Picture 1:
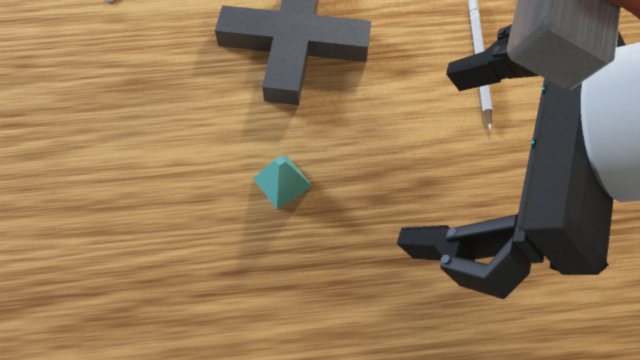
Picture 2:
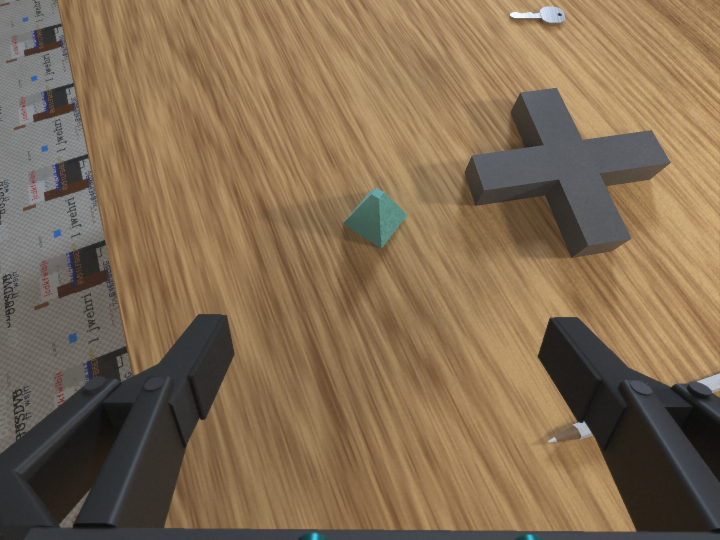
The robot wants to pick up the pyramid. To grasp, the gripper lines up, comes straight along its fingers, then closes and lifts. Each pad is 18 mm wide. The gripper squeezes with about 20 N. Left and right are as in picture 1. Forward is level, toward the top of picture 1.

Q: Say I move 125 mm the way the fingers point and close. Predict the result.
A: It slips out of the fingers as they lift.
